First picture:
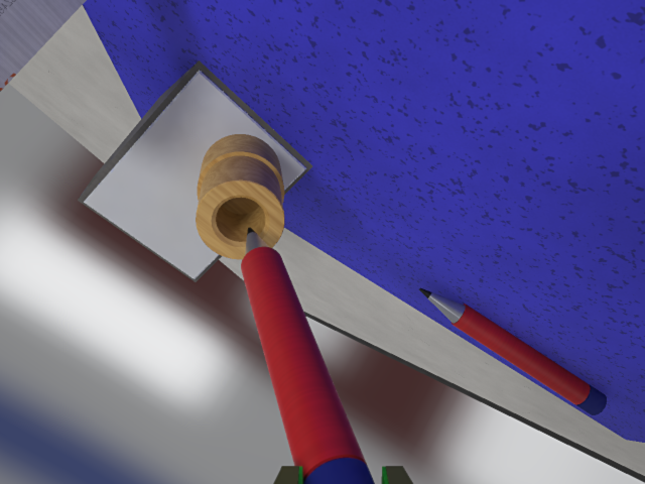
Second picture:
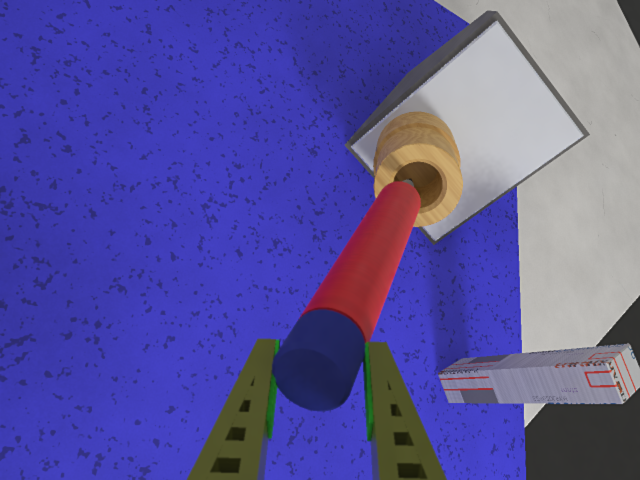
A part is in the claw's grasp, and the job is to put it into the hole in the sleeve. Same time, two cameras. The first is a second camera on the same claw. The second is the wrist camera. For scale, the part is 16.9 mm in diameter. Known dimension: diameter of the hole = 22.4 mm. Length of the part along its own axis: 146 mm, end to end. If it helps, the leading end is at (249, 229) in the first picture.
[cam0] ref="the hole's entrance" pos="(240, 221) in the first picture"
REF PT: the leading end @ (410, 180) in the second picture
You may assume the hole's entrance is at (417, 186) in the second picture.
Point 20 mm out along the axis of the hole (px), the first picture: (240, 242)
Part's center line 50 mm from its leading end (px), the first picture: (270, 290)
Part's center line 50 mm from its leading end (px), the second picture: (391, 217)
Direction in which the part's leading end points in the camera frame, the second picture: [0.29, -0.38, 0.88]
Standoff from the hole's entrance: 1 mm
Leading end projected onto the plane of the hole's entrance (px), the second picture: (410, 179)
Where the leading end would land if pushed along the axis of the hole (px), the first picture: (249, 227)

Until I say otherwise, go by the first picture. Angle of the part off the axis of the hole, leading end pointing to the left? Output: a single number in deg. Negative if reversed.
+8.5

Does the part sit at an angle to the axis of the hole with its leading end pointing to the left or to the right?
Left

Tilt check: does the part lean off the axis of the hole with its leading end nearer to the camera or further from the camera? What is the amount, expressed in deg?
Nearer, 0.8°

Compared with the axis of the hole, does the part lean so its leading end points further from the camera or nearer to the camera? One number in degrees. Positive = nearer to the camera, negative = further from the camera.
+0.8

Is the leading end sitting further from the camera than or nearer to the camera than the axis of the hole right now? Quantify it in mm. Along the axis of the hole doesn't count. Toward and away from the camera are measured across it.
Further, 3 mm

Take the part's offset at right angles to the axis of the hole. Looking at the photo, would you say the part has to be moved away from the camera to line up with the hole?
No

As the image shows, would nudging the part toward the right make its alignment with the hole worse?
Yes

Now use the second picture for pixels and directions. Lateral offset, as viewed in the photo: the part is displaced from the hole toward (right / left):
Left

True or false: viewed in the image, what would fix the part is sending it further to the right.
True
